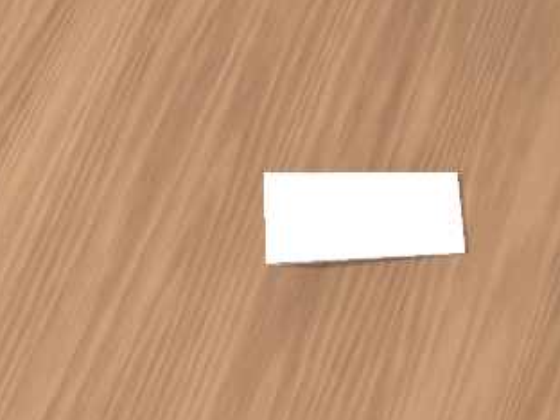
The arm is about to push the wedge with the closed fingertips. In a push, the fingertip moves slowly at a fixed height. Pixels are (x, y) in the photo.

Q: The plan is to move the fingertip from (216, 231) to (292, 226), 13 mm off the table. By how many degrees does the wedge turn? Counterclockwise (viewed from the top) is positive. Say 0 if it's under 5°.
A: 0
